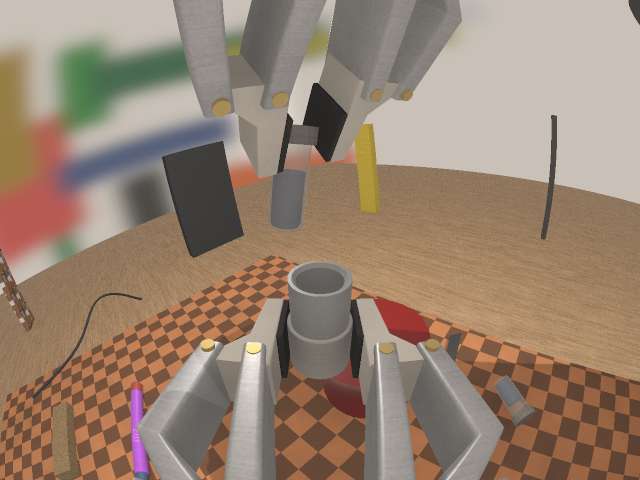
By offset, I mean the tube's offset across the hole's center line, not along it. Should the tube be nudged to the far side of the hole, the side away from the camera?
No
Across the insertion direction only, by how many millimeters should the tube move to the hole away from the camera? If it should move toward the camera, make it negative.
-28.2 mm
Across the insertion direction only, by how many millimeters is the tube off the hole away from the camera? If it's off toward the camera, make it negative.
+28.2 mm
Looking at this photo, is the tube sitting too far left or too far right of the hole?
It's sitting too far left.
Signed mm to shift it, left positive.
-12.2 mm
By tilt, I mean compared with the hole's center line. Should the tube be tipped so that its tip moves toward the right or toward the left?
Its tip should move toward the right.
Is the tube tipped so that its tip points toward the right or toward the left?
Its tip points toward the left.
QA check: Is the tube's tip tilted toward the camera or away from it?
The tip is tilted 2° toward the camera.
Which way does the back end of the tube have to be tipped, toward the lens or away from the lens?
Toward the lens
